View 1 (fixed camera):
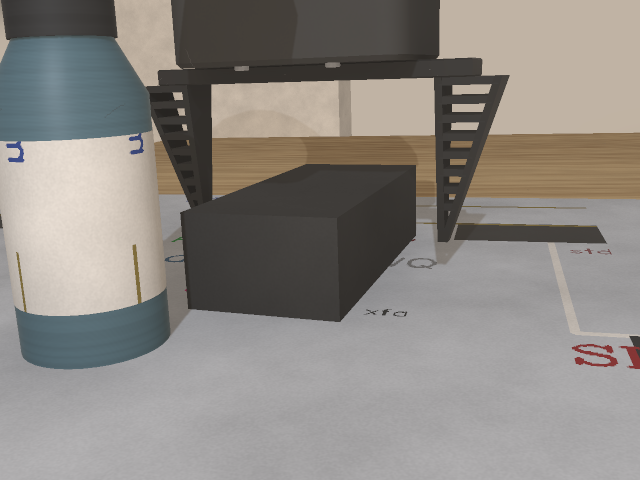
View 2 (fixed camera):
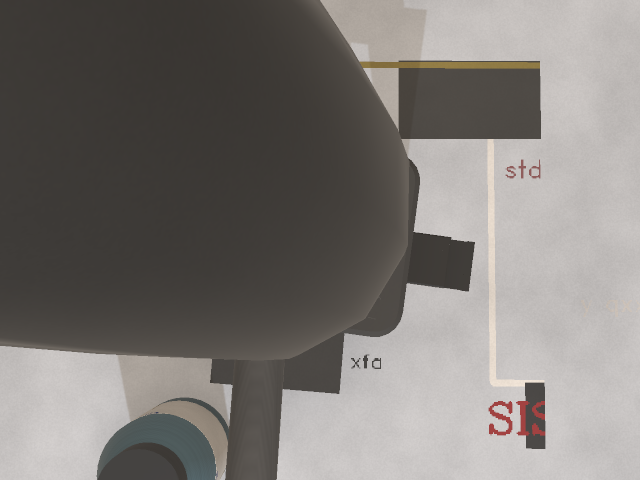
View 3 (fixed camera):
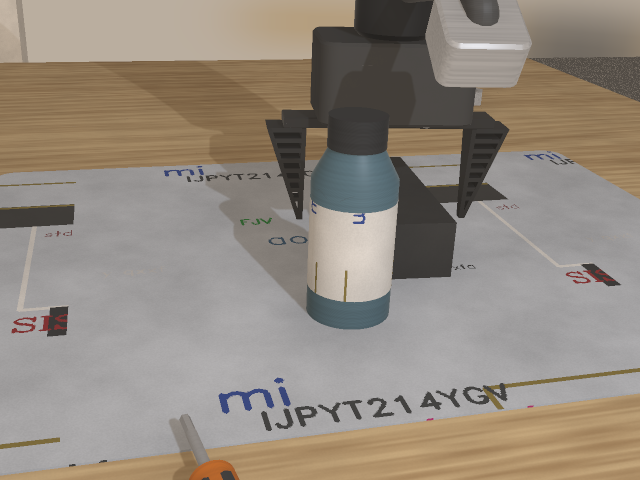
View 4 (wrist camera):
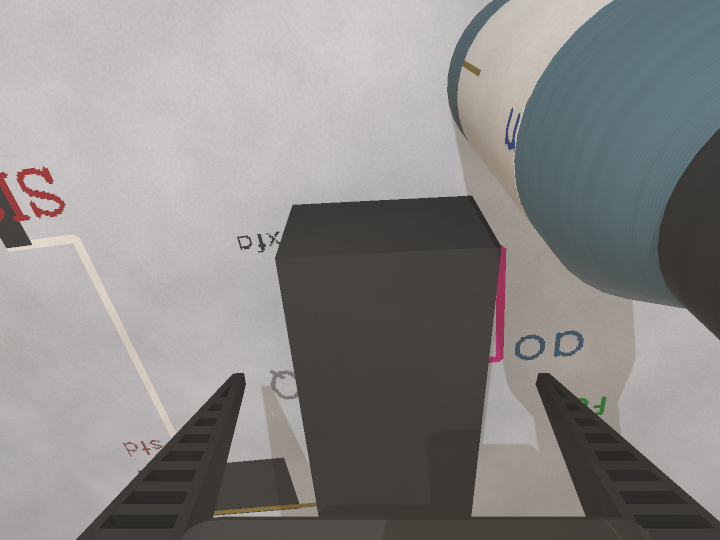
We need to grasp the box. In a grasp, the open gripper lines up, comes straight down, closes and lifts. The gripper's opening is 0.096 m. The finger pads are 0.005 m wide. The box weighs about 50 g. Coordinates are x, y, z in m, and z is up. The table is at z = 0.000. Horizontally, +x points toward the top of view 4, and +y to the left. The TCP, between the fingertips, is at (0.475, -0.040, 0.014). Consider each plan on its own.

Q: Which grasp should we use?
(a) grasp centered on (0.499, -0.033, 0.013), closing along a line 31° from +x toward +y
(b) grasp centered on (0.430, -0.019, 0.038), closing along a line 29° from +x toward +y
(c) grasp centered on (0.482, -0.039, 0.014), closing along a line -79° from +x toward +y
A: (c)

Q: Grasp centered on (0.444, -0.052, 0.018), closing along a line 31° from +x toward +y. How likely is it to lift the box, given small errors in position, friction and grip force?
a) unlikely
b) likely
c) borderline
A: a

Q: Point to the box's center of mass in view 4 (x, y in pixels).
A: (389, 387)

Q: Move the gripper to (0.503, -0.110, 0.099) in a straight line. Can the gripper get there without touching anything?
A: Yes

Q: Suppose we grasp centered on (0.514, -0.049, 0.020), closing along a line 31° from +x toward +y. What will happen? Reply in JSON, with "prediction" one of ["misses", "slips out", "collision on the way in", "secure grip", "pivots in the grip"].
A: {"prediction": "slips out"}

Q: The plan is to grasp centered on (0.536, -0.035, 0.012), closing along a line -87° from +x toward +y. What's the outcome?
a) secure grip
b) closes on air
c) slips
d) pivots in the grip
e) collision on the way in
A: e

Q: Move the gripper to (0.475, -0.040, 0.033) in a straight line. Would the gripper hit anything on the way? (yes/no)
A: no
